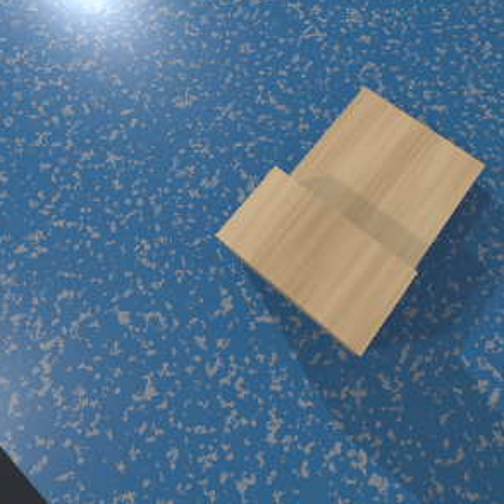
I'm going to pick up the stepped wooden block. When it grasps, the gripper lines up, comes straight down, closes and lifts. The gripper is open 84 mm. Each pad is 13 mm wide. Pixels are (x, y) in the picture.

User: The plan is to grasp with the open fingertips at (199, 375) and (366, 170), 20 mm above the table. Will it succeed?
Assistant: Yes.
